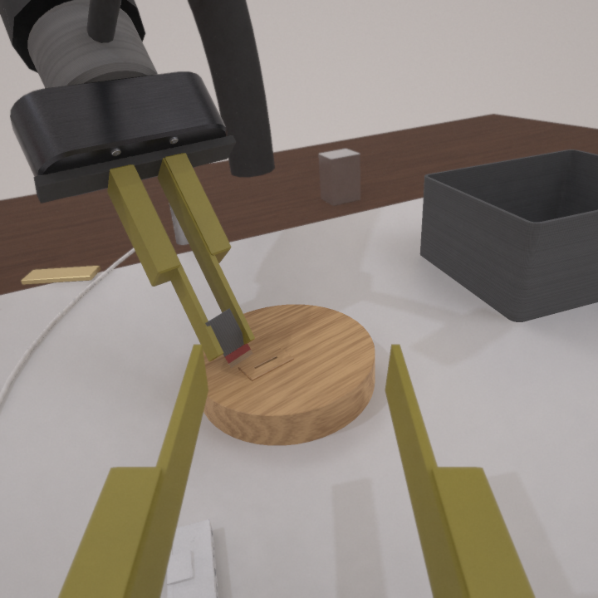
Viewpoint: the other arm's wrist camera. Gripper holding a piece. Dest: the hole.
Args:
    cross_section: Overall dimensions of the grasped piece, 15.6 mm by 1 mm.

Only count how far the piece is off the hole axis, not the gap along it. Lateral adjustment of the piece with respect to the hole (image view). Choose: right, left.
Right

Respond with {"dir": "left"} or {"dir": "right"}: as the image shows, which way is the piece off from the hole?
{"dir": "left"}

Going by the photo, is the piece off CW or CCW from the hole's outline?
It's off 7° CW.

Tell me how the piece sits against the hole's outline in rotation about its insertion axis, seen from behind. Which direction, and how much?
Clockwise, 7 degrees

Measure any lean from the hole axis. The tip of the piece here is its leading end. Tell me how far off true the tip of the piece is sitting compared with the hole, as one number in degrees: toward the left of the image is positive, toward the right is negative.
-13°

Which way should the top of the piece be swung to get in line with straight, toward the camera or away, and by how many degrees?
Away from the camera, 8°

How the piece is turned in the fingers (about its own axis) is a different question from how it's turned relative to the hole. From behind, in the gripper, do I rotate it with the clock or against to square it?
against

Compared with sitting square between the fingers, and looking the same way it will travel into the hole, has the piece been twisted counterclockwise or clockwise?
clockwise

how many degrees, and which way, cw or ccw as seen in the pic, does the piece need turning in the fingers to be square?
7° ccw

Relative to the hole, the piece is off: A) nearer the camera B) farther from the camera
B

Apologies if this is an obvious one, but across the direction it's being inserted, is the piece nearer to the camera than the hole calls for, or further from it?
further

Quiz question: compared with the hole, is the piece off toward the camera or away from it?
Away from it
